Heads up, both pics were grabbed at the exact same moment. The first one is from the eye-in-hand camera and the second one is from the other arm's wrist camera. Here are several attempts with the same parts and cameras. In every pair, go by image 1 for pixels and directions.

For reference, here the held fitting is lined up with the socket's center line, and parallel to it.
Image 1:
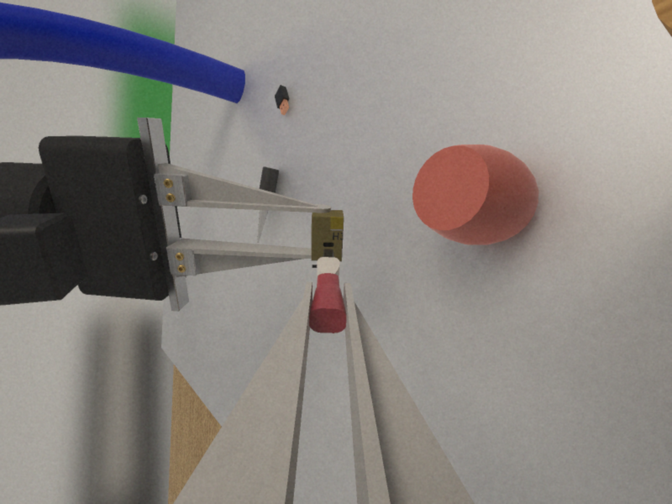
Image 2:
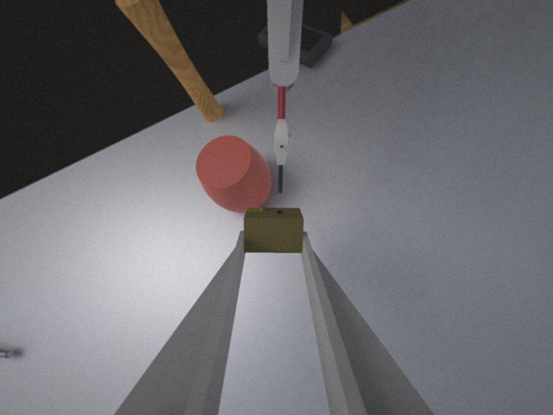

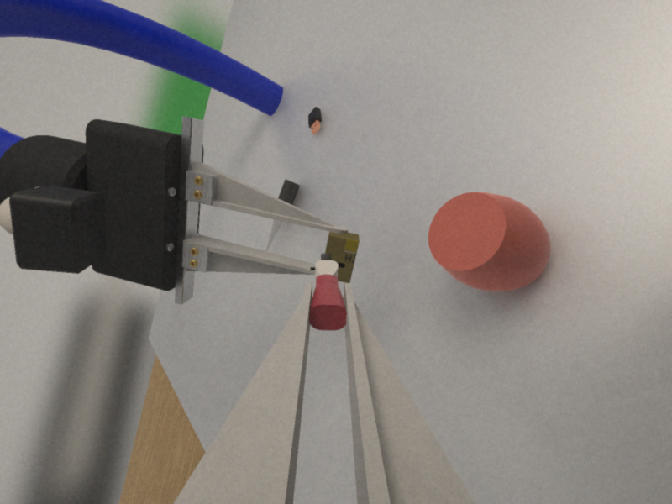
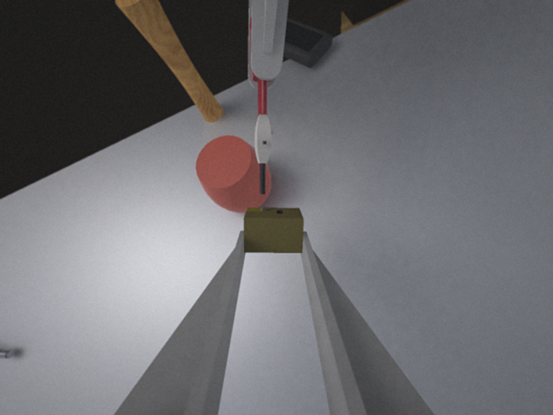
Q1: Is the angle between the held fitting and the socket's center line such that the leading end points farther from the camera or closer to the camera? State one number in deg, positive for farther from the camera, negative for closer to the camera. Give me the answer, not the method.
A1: 0
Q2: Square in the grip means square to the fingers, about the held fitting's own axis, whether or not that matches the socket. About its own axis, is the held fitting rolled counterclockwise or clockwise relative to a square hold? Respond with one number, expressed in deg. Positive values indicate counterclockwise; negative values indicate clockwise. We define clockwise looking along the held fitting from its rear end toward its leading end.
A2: 0
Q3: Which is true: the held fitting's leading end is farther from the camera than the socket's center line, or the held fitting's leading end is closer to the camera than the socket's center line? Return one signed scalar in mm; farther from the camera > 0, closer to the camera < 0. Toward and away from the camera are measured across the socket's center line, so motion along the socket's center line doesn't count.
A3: -7.9
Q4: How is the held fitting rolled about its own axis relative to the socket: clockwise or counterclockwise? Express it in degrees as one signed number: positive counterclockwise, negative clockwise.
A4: +9
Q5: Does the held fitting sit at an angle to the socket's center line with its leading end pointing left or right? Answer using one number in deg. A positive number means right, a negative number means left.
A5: -5

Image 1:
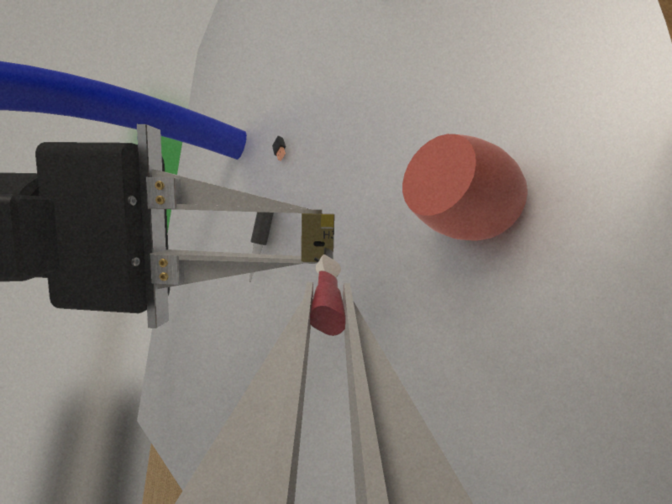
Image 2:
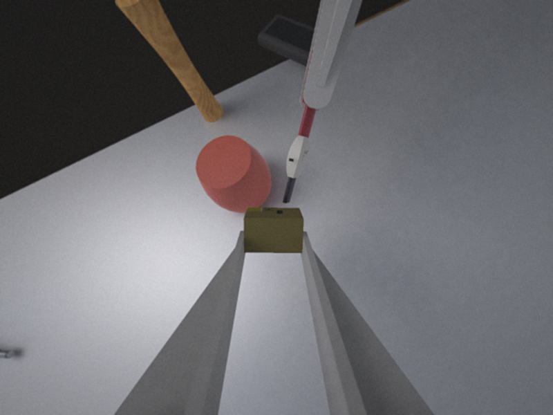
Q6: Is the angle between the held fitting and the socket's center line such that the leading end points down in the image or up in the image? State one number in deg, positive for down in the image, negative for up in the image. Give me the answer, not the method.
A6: -13
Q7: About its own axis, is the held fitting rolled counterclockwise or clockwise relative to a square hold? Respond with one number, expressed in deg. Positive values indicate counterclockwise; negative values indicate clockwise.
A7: -31
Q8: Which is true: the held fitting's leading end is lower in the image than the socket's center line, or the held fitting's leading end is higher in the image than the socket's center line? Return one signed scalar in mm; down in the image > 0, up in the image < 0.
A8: +3.2
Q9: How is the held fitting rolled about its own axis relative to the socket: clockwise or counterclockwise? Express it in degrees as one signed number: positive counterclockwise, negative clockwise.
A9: -31
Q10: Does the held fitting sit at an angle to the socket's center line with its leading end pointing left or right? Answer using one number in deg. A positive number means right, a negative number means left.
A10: +1
